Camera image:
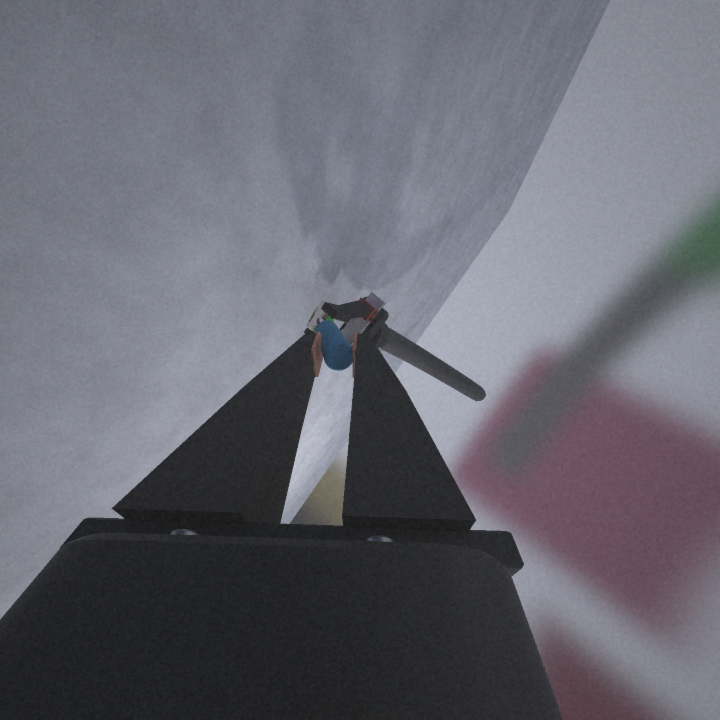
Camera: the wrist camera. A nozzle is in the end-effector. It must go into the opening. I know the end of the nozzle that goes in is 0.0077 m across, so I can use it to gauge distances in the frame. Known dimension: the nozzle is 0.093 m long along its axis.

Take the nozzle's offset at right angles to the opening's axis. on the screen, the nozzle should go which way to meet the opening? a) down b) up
a
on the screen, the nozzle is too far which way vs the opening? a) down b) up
b
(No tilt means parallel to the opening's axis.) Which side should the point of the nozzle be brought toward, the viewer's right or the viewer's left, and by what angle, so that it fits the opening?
The viewer's right, 8.7°
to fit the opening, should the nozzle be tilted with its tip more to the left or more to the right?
right
